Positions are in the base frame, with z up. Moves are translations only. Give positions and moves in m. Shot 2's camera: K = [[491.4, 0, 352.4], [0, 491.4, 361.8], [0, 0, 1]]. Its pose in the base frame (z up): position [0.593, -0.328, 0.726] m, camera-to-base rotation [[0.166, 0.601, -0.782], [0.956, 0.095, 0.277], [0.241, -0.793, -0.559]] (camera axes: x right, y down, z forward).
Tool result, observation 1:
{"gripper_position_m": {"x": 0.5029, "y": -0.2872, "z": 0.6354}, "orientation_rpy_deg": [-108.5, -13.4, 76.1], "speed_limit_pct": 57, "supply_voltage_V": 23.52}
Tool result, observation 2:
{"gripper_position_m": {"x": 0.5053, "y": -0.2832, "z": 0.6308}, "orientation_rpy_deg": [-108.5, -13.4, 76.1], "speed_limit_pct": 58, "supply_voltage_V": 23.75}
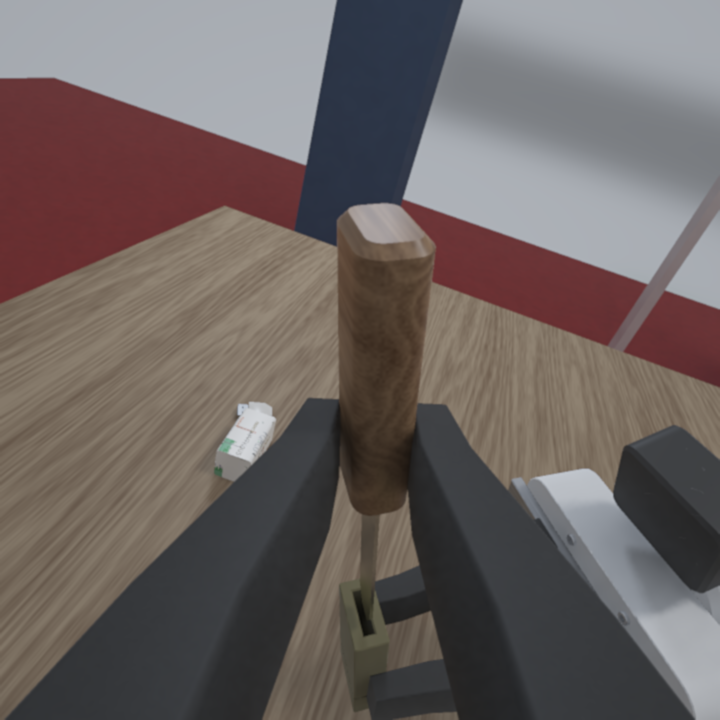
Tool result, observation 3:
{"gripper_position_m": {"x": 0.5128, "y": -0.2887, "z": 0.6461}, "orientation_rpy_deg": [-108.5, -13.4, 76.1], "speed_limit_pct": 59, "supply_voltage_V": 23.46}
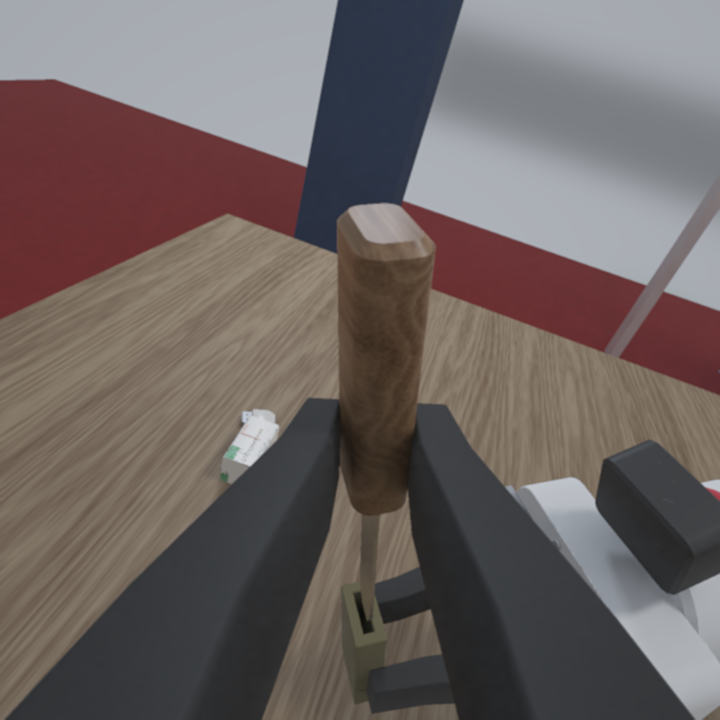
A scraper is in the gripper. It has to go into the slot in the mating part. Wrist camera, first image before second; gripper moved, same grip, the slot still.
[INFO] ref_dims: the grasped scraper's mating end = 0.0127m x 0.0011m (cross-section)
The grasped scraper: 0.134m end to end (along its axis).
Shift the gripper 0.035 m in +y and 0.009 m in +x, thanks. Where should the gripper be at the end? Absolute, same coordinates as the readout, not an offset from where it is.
{"x": 0.5218, "y": -0.2537, "z": 0.6461}

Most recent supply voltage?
23.46 V

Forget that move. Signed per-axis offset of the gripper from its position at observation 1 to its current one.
{"x": 0.0099, "y": -0.0015, "z": 0.0107}
